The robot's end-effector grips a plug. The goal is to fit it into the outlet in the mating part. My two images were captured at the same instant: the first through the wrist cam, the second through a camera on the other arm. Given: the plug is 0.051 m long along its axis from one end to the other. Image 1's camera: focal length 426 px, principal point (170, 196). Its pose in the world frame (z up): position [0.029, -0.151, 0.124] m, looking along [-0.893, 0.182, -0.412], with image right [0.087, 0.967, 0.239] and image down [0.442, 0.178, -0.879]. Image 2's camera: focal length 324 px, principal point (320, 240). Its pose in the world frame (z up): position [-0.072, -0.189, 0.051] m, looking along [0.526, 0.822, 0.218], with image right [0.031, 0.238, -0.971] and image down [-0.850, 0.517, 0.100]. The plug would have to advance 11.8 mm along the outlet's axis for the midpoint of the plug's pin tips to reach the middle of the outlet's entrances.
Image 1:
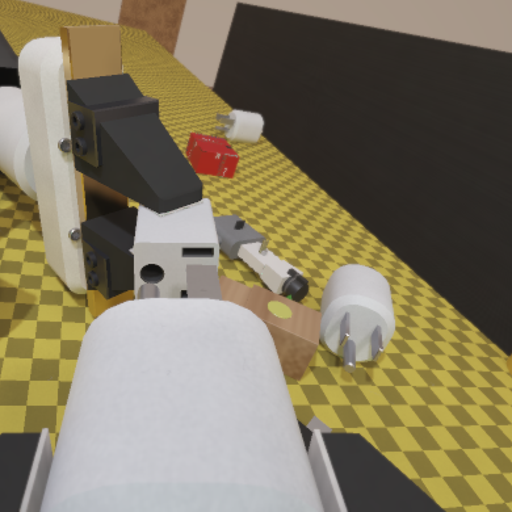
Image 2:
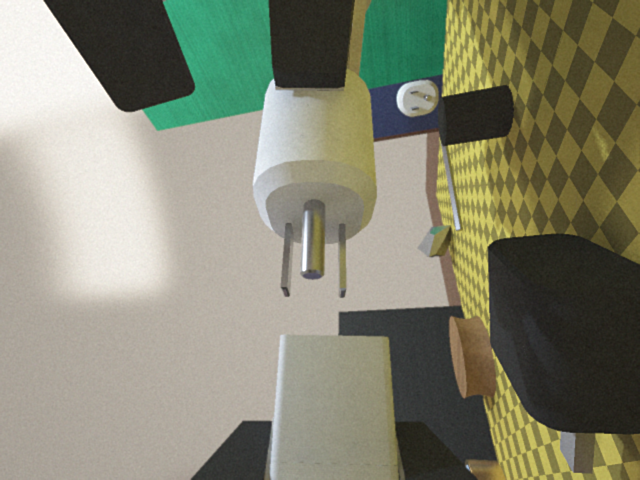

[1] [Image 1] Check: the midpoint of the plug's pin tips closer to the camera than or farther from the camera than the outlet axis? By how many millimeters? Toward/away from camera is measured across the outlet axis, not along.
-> 4.2 mm closer
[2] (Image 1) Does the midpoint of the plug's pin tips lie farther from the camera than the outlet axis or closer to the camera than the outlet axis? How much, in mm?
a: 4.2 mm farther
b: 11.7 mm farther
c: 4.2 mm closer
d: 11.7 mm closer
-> c
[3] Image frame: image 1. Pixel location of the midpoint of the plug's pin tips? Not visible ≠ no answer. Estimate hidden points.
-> (176, 290)
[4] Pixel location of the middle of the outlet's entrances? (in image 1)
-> (176, 274)
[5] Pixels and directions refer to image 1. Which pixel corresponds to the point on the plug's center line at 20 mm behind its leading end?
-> (177, 363)
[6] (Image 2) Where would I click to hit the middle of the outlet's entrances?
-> (333, 345)
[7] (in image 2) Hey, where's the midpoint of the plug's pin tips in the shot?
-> (313, 286)
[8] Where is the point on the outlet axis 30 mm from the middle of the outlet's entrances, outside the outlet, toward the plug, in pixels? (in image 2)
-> (333, 213)
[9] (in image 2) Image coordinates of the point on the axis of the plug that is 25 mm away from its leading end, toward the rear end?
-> (316, 188)
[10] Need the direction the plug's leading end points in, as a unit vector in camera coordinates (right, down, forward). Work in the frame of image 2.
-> [-0.02, 0.89, -0.45]
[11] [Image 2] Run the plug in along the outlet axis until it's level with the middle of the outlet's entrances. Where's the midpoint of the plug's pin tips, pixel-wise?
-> (311, 345)
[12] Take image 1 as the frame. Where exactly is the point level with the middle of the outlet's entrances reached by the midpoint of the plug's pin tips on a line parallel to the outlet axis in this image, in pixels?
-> (175, 259)
